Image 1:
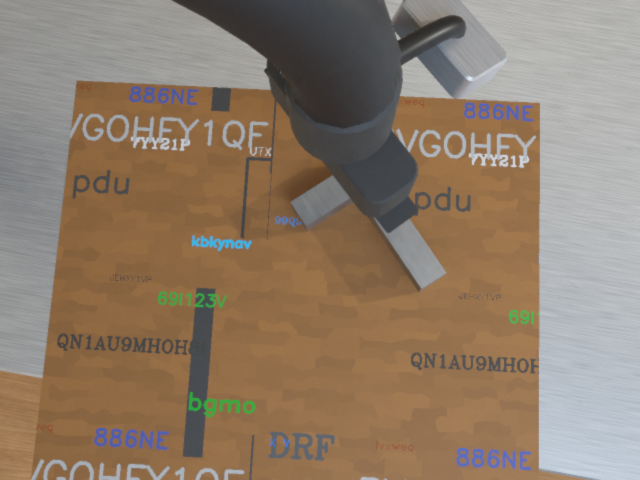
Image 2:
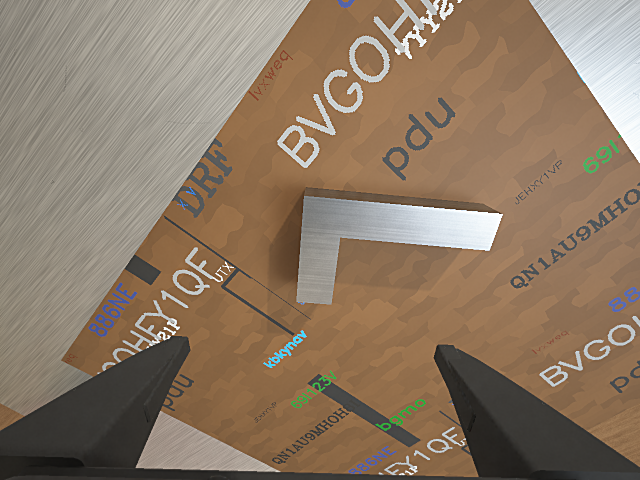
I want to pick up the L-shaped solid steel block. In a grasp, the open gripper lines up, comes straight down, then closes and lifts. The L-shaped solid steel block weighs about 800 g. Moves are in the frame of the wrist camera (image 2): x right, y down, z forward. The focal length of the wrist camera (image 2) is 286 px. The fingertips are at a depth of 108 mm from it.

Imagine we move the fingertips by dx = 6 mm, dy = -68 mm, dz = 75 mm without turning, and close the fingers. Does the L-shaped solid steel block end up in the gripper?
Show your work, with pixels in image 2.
Open fingertips: (252, 194) and (396, 199)
Their height above the table: 12 mm
Way in: a finger hits the L-shaped solid steel block at (401, 209).
Answer: No.
